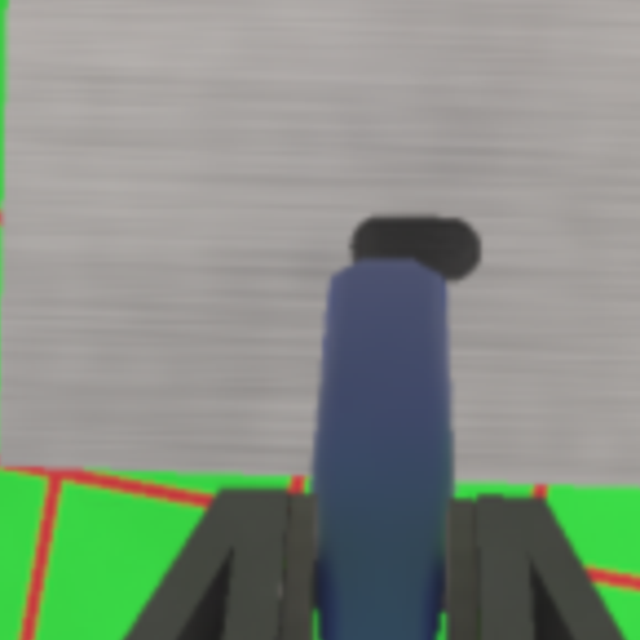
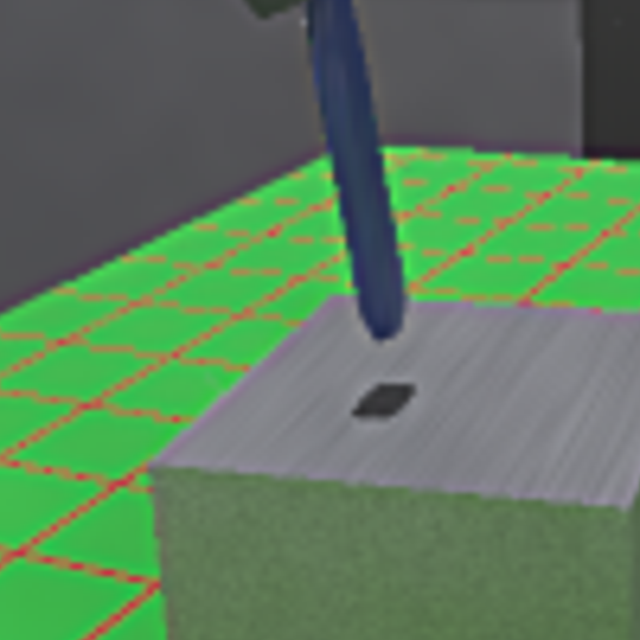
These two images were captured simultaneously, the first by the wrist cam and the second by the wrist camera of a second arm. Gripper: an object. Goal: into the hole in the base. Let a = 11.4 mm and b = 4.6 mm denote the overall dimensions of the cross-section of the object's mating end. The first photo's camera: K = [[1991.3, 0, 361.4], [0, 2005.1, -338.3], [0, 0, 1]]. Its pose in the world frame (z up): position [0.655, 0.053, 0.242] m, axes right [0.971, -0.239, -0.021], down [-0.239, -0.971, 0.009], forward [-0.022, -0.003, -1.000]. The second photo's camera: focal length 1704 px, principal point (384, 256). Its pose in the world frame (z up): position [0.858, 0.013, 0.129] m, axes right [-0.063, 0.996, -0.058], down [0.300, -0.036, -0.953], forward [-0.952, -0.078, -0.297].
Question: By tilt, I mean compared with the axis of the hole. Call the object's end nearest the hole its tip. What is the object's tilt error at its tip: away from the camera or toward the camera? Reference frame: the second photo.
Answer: The tip is off by 2° toward the camera.

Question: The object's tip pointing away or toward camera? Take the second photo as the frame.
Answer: toward

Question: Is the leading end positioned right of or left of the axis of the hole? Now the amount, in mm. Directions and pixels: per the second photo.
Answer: 1.2 mm right

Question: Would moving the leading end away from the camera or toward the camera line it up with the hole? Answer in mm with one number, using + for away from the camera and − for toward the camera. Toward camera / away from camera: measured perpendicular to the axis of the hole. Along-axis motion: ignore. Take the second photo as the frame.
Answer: -2.5

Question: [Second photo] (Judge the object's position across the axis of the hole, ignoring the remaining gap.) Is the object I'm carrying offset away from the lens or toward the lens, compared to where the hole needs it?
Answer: It's offset away from the lens.

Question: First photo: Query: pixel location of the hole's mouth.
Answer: (415, 248)

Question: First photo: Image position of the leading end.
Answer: (387, 273)

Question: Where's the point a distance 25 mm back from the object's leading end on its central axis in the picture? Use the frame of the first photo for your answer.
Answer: (384, 402)

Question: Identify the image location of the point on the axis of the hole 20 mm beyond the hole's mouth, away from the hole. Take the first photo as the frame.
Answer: (417, 315)

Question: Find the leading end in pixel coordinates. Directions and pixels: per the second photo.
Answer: (389, 332)

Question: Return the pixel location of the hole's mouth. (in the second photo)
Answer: (384, 400)

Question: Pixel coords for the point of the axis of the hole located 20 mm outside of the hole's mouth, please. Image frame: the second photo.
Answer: (375, 262)

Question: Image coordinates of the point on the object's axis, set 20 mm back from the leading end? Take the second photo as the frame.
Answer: (363, 192)

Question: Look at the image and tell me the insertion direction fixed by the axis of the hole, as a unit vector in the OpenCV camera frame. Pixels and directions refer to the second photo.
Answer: [0.06, 0.95, 0.30]

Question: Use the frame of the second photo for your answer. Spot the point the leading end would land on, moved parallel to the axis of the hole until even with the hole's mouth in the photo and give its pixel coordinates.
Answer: (392, 393)

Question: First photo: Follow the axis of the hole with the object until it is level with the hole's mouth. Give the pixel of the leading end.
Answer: (388, 245)

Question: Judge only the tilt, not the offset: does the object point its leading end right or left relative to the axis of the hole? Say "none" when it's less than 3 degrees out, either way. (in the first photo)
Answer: none
